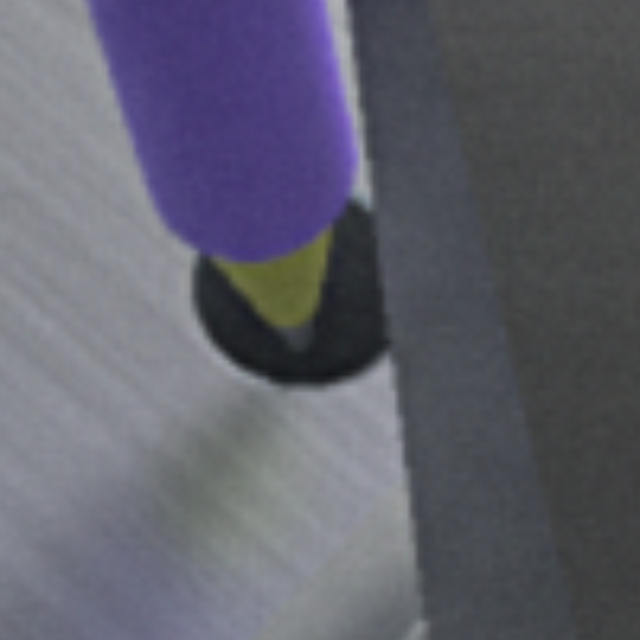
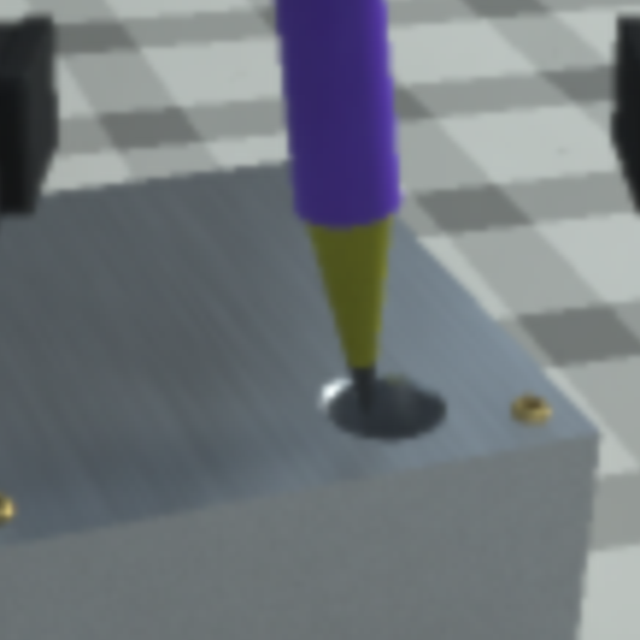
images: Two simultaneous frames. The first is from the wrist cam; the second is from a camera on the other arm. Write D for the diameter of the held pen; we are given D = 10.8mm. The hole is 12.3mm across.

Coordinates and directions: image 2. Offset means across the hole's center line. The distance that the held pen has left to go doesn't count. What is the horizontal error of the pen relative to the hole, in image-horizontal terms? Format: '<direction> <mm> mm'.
left 1.8 mm
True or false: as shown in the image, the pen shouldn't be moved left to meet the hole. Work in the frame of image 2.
True
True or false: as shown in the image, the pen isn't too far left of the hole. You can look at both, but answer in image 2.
False
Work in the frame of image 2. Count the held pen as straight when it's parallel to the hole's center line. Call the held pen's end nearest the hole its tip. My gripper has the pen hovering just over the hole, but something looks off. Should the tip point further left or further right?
Further left.
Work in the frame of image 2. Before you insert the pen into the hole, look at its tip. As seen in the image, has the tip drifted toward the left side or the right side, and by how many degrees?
The right side, 7.7 degrees
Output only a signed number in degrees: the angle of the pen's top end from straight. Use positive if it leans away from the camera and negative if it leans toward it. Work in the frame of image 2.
3.3
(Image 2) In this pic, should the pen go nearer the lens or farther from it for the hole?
Farther
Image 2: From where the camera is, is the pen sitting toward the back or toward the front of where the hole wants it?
front
